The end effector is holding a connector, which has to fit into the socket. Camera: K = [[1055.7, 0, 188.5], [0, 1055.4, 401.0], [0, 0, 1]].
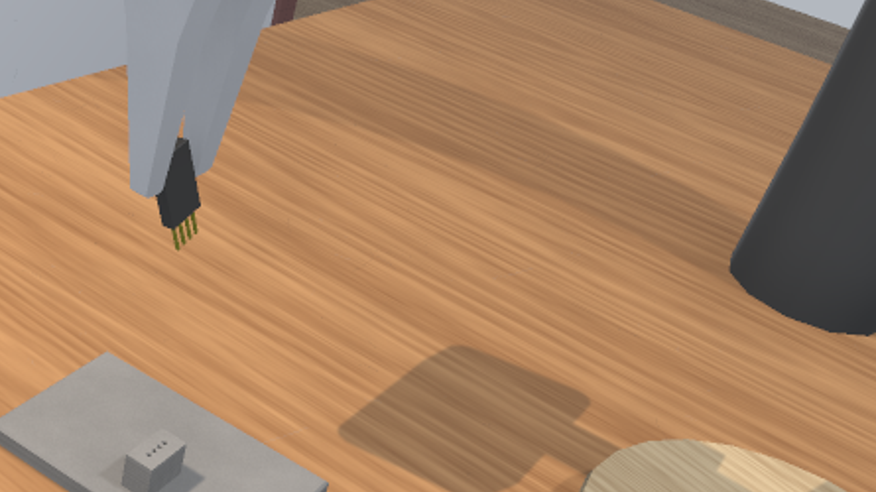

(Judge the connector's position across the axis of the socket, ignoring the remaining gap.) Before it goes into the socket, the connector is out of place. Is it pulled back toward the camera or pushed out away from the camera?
Pulled back
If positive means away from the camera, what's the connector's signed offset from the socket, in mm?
-2.3 mm
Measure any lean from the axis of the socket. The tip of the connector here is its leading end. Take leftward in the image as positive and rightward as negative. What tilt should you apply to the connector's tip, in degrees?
18.2°
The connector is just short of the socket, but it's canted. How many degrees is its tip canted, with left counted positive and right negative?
-18.2°
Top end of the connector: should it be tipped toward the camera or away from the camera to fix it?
away
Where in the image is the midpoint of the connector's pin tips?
(187, 241)
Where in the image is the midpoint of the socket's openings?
(156, 448)
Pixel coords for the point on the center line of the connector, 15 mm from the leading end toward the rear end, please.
(176, 190)
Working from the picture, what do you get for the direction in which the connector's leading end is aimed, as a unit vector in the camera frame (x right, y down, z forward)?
[0.17, 0.71, 0.68]
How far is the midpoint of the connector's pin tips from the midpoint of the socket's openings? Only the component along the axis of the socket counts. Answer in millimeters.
72.0 mm
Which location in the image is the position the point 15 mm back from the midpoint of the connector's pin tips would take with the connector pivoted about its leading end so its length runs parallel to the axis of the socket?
(196, 188)
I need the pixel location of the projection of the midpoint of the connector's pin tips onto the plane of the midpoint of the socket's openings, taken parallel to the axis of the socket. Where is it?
(148, 452)
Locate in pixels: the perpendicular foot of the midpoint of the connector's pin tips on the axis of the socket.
(196, 238)
